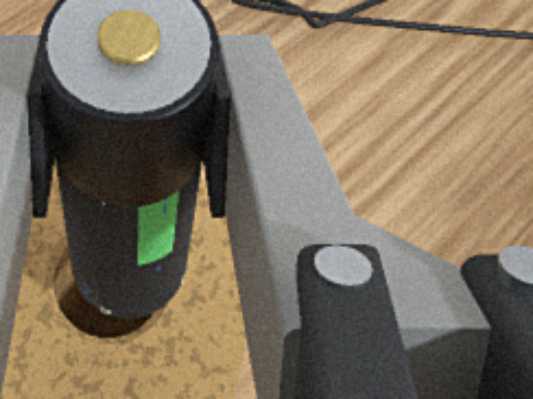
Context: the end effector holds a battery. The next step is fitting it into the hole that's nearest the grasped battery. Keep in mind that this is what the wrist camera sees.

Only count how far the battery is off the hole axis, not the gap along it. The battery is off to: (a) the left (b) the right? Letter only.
b

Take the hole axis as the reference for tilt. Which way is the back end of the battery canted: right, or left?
It's canted left.

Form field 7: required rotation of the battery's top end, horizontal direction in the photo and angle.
Right, 2°

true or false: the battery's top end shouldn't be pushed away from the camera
false

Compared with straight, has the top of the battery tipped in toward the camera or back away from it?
It has tipped 3 degrees in toward the camera.

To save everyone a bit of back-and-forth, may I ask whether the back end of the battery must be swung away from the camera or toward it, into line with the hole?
Away

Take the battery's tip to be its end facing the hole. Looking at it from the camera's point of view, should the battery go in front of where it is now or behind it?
behind

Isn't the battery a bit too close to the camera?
Yes

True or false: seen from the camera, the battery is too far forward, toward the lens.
True
